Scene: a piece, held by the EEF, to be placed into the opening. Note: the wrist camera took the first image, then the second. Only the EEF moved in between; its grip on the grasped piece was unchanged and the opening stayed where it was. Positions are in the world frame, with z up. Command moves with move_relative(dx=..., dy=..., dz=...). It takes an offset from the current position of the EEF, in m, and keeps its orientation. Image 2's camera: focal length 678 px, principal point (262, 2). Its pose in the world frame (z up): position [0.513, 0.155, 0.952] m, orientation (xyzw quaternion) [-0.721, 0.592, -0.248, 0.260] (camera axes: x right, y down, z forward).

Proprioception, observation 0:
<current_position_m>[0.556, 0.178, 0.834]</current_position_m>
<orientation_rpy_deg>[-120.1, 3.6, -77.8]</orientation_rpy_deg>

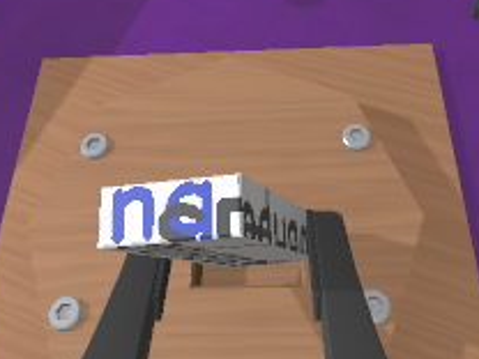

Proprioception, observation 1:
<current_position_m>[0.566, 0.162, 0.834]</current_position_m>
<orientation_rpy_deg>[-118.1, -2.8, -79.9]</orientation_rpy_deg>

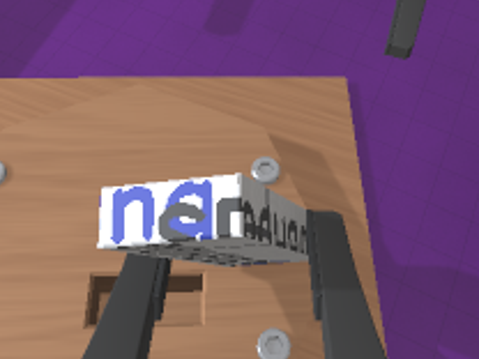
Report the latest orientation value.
[-118.1, -2.8, -79.9]

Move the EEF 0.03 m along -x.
move_relative(dx=-0.030, dy=0.000, dz=0.000)

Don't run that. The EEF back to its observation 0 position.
move_relative(dx=-0.010, dy=0.016, dz=0.000)
